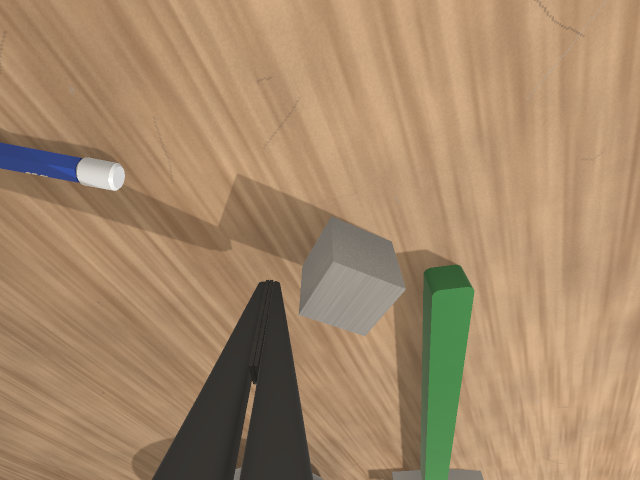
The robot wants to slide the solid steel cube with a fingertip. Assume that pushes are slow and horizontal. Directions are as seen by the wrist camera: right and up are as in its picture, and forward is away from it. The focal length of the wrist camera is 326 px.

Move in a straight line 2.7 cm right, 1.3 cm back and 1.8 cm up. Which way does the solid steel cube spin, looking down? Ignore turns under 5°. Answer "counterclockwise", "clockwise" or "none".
clockwise

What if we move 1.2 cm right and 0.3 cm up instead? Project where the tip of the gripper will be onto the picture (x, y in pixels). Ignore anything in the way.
(300, 281)
